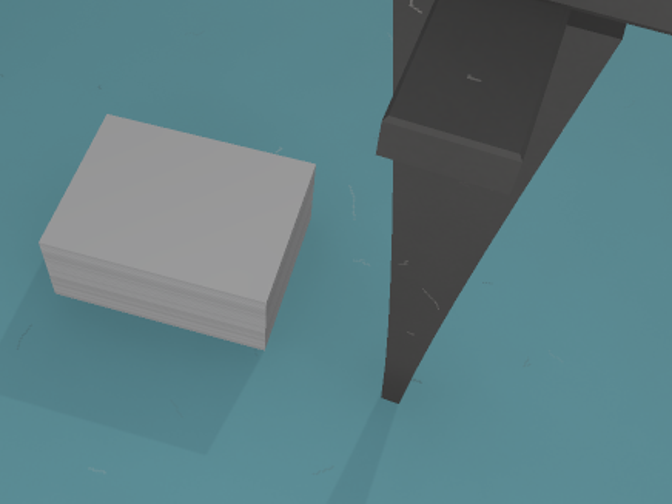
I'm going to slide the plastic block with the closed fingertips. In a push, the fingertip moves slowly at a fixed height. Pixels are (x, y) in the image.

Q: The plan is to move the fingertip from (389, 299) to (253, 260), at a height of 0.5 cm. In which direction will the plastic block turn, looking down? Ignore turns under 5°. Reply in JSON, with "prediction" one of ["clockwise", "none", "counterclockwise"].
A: {"prediction": "none"}

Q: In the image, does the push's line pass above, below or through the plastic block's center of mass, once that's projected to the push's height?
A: Through it

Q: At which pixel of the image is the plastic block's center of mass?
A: (184, 229)

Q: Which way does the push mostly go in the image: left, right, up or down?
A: left
